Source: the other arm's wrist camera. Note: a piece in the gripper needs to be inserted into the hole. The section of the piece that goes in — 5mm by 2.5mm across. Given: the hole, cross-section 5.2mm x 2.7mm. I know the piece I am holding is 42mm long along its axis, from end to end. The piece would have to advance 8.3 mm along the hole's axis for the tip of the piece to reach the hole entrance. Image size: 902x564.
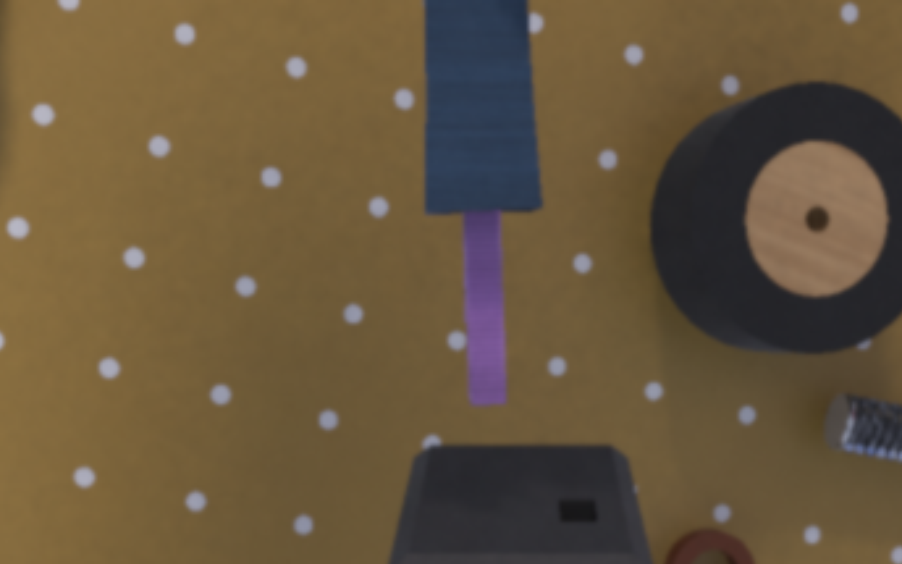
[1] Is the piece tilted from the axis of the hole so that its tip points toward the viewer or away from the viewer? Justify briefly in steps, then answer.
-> If it were straight, the piece would be seen about 76° from end-on
It's seen about 84° from end-on
Its tail end leans 84 - 76 = 8° away from the viewer, so its tip points toward the viewer
Answer: Toward

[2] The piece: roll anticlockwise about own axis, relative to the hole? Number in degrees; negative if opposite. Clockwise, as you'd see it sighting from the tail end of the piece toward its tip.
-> 3

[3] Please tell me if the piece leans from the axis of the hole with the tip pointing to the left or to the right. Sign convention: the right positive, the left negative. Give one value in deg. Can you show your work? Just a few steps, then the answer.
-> Tip at (487, 401)
20 mm back along its center line: (477, 103)
If it were straight, that would be at (485, 103)
The difference has a component of 9.4 px to the left
At about 15.11 px/mm, that's 9.4 / 15.11 = 0.6 mm
Its tail end leans asin(0.6 / 20) = 2° that way, so its tip points to the right
Answer: 2
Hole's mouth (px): (578, 510)
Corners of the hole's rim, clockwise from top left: (558, 499), (595, 499), (598, 522), (559, 522)
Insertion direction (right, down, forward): [0.00, 0.95, 0.32]
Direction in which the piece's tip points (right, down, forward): [0.03, 0.98, 0.18]
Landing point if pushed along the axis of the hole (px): (488, 514)
